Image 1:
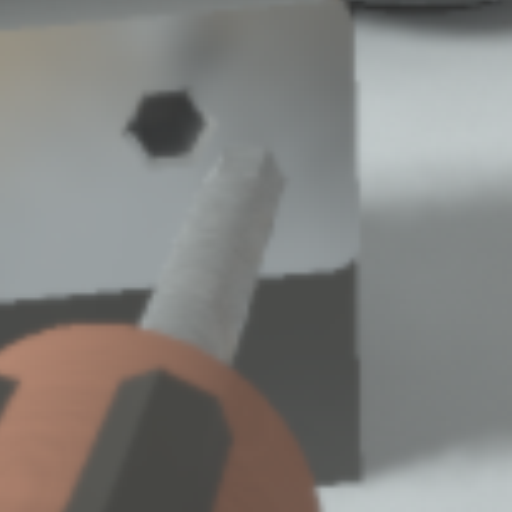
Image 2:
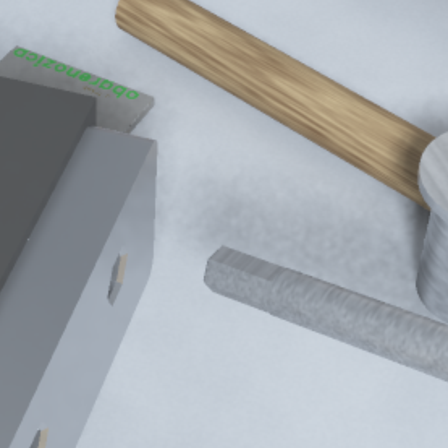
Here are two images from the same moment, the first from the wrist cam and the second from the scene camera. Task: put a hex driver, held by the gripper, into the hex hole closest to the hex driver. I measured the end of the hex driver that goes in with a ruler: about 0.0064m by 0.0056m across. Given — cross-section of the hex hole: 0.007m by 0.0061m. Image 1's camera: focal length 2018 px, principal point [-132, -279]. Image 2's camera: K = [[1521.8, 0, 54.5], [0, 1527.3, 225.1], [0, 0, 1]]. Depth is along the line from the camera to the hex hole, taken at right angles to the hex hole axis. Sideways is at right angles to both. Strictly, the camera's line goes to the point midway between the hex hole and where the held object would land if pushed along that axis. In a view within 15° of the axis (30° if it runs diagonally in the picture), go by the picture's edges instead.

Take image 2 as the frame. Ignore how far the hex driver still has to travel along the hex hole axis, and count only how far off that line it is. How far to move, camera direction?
2.3 mm toward the camera.
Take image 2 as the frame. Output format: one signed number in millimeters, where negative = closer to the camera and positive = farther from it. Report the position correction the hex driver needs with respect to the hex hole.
-2.3
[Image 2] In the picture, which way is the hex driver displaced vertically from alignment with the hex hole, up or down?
Up
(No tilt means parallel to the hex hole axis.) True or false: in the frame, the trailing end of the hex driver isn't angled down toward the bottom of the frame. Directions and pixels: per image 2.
False
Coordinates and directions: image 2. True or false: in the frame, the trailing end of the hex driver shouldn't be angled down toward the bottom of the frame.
True
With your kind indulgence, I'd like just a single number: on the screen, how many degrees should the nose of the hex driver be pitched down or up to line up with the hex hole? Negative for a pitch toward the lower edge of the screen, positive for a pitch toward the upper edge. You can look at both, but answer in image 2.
-6°
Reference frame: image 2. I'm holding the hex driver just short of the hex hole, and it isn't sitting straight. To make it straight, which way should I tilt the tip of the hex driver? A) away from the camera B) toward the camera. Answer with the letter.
B
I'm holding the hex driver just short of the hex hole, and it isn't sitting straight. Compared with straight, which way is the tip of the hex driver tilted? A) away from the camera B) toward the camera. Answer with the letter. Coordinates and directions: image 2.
A
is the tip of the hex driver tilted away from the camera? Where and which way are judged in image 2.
yes
